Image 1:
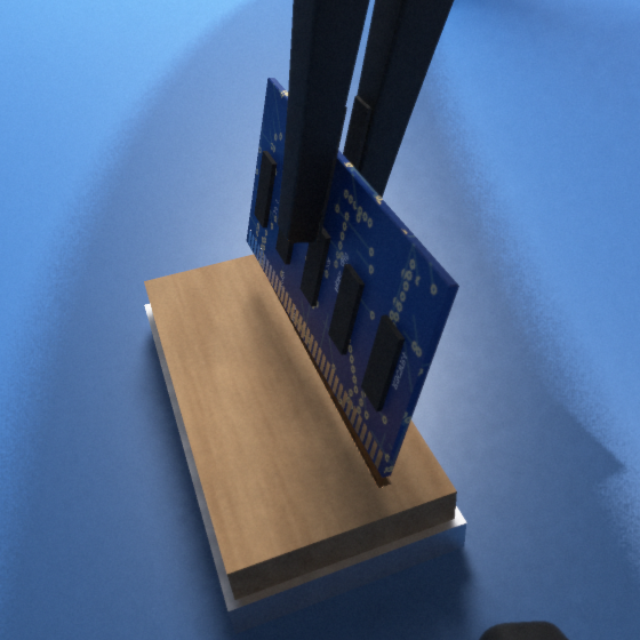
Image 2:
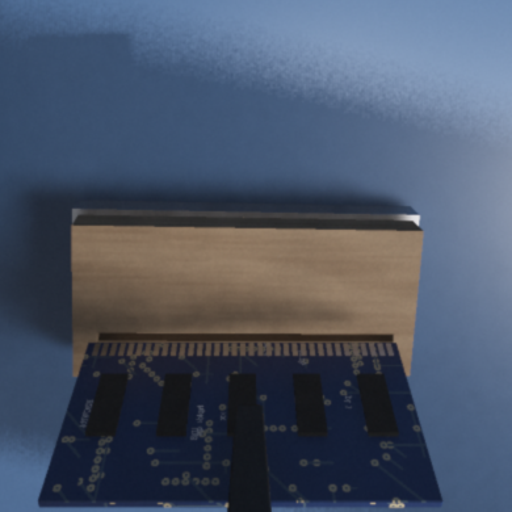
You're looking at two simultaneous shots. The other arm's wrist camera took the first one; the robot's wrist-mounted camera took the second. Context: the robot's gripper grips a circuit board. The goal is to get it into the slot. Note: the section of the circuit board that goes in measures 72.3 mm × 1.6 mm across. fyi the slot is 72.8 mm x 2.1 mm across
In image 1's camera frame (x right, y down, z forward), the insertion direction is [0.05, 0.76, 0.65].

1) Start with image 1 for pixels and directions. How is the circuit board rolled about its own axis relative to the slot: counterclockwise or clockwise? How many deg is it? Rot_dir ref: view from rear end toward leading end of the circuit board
counterclockwise, 3°
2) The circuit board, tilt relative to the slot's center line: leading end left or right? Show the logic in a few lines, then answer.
Leading end at (305, 338)
30 mm back along its center line: (335, 201)
If it were straight, that would be at (289, 201)
The difference has a component of 46.0 px right
At about 5.93 px/mm, that's 46.0 / 5.93 = 7.8 mm
Its rear end leans asin(7.8 / 30) = 15° that way, so its leading end points left
Answer: left
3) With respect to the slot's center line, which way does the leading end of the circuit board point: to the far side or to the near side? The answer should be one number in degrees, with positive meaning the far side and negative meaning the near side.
-1
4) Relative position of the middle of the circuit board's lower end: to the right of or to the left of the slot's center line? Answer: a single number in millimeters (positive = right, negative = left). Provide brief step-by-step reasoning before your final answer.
Leading end at (305, 338), slot at (313, 354)
Gap along the axis ≈ 5.9 mm
Pushed straight in, it lands at (308, 361)
Its miss has a component of 5.9 px left
Scale that way ≈ 4.95 px/mm
Offset = 5.9 / 4.95 = 1.2 mm
Answer: -1.2
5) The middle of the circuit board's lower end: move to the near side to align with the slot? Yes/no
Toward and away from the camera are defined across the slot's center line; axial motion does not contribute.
no
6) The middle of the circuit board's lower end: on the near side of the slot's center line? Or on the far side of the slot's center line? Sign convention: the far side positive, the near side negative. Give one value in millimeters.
-2.0
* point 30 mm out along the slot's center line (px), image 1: (298, 225)
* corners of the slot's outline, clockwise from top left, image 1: (261, 267), (270, 264), (387, 478), (376, 482)
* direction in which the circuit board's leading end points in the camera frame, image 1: [-0.21, 0.77, 0.60]
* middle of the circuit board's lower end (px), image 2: (242, 344)
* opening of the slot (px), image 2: (247, 337)
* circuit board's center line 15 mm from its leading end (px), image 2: (241, 398)
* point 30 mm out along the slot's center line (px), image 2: (256, 419)
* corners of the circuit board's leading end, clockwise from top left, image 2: (94, 342), (390, 342), (389, 347), (95, 347)
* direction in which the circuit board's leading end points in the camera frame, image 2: [0.00, -0.42, 0.91]
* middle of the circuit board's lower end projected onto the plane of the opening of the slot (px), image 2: (241, 331)
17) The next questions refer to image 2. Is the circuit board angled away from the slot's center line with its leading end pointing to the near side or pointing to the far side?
near side
